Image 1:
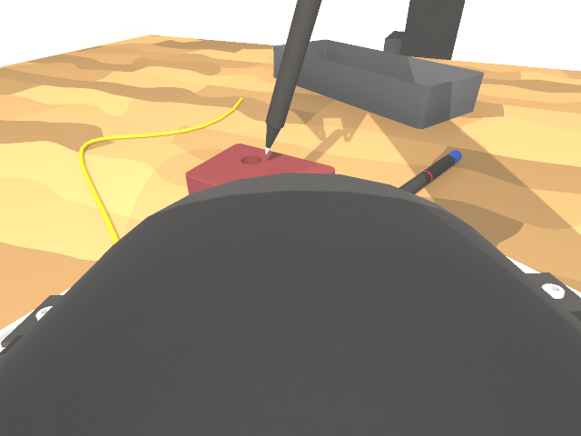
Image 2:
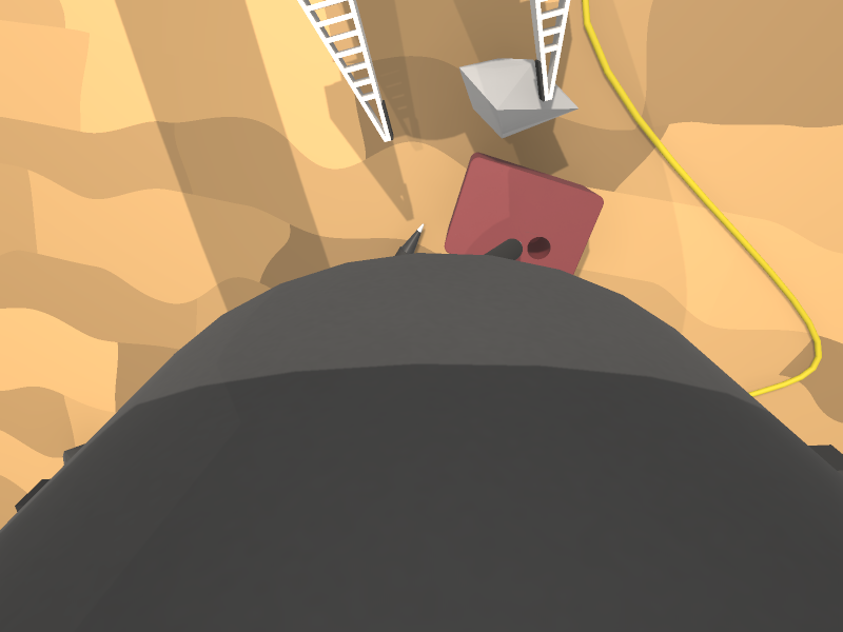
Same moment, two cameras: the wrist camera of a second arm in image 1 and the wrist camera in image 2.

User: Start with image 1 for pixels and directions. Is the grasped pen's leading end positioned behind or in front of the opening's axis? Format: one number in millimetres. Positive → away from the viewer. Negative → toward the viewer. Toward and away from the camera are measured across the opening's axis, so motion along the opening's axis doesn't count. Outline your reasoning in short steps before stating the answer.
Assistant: Image 1: leading end at [266, 153], opening at [251, 160]
Image 2: leading end at [520, 243], opening at [538, 248]
Let g be the gap along the axis, d the offset away from image 1's camera, and s the offset to the right in image 1
s ≈ 8.4 mm
In image 1 it looks 3.1 mm out along the axis: 0.9 g + 0.43 d - 0.01 s = 3.1
In image 2 it looks -6.4 mm out along the axis: 0.26 g + 0.94 d - 0.2 s = -6.4
Solving: g = 6.8 mm, d = -6.9 mm
Final answer: -6.9
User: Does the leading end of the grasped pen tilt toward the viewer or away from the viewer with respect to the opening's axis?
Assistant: away
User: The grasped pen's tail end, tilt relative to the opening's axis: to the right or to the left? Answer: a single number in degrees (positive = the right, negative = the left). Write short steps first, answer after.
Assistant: Leading end at [266, 153]
50 mm back along its center line: [291, 63]
If it were straight, that would be at [263, 55]
The difference has a component of 27.3 px to the right
At about 2.15 px/mm, that's 27.3 / 2.15 = 12.7 mm
Its tail end leans asin(12.7 / 50) = 15° that way, so its leading end points to the left
Final answer: 15
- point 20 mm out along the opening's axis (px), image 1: [249, 126]
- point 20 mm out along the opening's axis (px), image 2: [544, 258]
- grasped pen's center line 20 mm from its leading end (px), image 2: [511, 249]
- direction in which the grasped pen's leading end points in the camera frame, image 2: [0.37, -0.27, 0.89]
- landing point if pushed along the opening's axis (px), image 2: [519, 240]
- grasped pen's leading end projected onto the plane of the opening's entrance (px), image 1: [266, 165]
